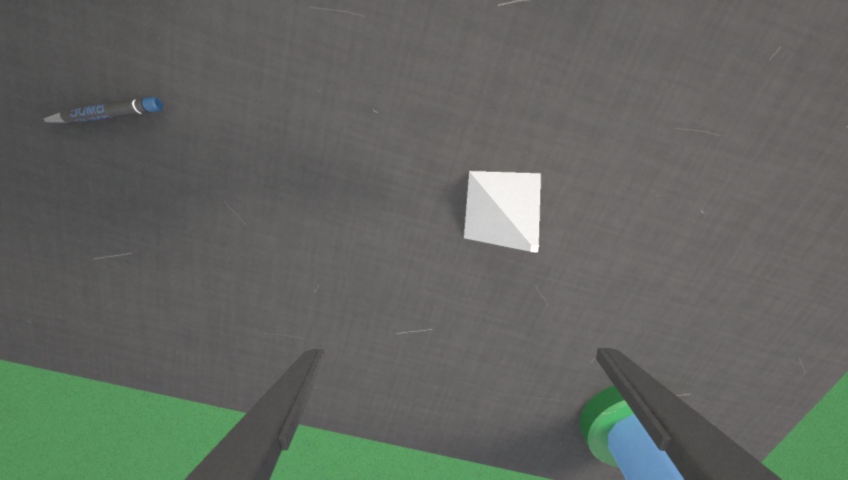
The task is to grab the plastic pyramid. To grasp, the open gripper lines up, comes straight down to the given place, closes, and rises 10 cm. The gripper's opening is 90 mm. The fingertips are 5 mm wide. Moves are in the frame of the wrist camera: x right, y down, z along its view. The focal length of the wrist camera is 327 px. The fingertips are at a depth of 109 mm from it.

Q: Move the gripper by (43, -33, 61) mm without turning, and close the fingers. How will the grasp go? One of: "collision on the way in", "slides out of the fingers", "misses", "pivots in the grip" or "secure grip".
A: secure grip
